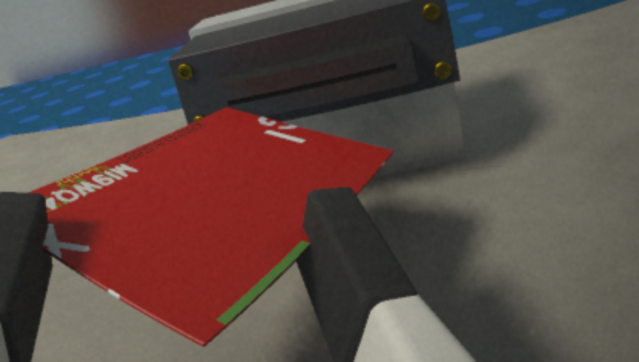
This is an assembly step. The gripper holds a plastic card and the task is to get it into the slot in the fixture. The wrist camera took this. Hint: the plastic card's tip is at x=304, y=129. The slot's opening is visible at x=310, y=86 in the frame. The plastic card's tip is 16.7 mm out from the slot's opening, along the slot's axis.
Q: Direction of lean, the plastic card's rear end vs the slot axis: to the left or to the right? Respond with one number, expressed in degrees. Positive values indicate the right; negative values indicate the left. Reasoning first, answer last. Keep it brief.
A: Leading end at x=304, y=129
50 mm back along its center line: x=202, y=197
If it were straight, that would be at x=282, y=223
The difference has a component of 85.6 px to the left
At about 4.76 px/mm, that's 85.6 / 4.76 = 18.0 mm
Its rear end leans asin(18.0 / 50) = 21° that way, so its leading end points to the right
So: -21

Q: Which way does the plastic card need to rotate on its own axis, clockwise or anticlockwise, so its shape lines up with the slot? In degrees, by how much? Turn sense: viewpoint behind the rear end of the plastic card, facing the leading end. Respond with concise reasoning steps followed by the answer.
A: Across its leading end, its midline runs from x=230, y=109 to x=388, y=150
Matched to the slot, that would run from x=232, y=134 to x=388, y=121
So it's rolled about 19° clockwise
So: 19 degrees anticlockwise

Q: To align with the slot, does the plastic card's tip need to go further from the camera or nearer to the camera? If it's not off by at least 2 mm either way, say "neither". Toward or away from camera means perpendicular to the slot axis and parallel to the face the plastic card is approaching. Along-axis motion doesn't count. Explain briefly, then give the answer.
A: Leading end at x=304, y=129, slot at x=310, y=86
Gap along the axis ≈ 16.7 mm
Pushed straight in, it lands at x=309, y=108
Its miss has a component of 22.4 px further from the camera
Scale that way ≈ 3.01 px/mm
Offset = 22.4 / 3.01 = 7.4 mm
So: Nearer
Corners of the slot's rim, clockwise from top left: x=228, y=100, x=394, y=63, x=395, y=69, x=230, y=105
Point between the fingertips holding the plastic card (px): x=177, y=234
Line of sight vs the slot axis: 19 degrees
